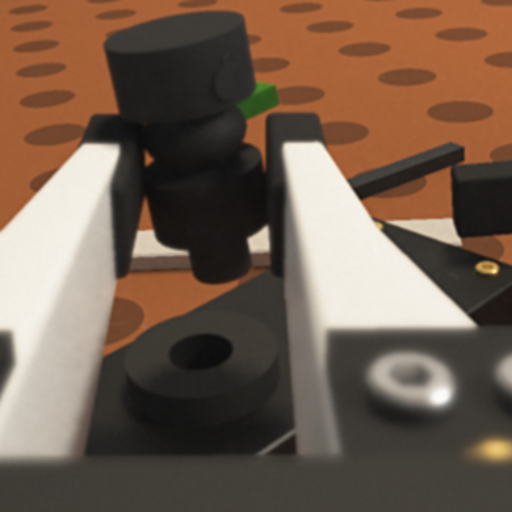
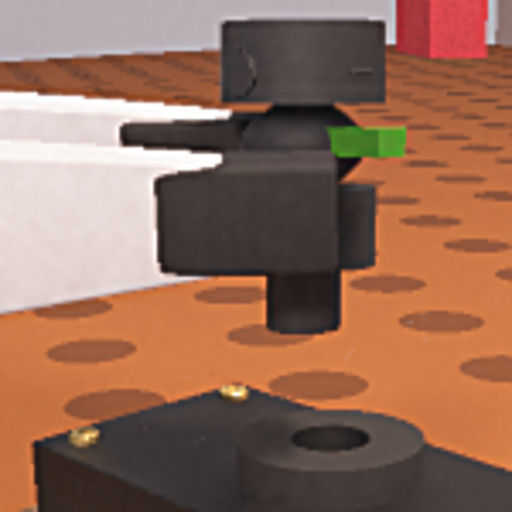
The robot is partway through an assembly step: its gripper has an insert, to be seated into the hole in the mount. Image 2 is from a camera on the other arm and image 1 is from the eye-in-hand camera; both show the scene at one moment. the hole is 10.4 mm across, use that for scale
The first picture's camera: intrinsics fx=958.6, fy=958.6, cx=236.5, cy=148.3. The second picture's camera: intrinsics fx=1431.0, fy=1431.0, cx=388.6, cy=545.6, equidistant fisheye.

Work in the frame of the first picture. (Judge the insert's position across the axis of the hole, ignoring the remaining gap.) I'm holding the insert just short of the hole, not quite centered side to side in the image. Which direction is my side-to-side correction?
Leftward.
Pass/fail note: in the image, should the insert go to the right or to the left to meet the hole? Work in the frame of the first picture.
To the left
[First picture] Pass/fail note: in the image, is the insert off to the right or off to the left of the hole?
Off to the right
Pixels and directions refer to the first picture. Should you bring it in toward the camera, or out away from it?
Out away from it
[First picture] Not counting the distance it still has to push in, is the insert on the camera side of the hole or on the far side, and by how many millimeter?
On the camera side, 3.7 mm.
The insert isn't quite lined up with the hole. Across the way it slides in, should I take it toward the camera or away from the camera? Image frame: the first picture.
away
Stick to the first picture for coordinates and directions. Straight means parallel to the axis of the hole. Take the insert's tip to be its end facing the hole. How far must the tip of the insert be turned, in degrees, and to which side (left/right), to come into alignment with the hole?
5.0 degrees, left
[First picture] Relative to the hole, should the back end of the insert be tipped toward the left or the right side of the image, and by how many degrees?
Toward the right side, 5.0 degrees
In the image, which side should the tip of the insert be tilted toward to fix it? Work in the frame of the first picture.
Left
